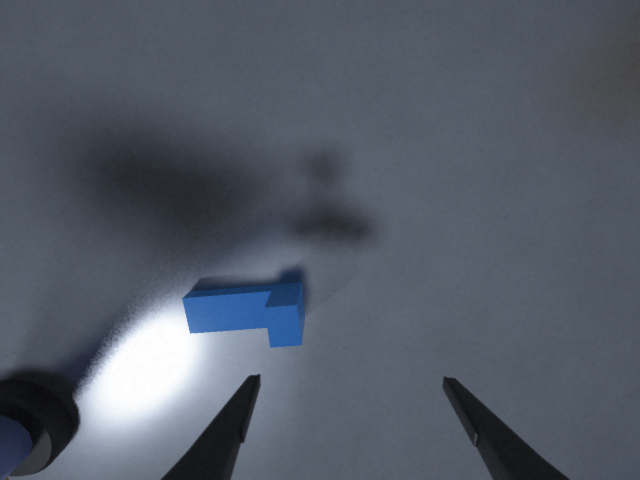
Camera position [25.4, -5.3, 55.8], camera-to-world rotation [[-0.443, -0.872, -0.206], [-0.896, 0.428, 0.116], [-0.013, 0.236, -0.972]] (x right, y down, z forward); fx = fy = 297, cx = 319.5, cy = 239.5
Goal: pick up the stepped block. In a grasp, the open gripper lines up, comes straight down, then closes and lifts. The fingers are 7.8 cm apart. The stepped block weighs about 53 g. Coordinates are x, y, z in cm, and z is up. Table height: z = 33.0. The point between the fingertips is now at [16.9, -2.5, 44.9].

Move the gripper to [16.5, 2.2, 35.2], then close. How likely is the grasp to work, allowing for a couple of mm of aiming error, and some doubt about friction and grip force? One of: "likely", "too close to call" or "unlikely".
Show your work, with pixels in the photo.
Open fingertips: [235, 319] and [337, 320]
Their height above the table: 2.2 cm
Way in: clear.
The fingers overlap it by 2.0 cm from their tips.
Width at the pads: 2.2 cm
Once gripped, the pads press on it about 5° from head-on.
Weight: about 53 g
Center of mass: [258, 310], 2.4 cm horizontally from the middle of where it's gripped
The pads can hold that.
Answer: likely
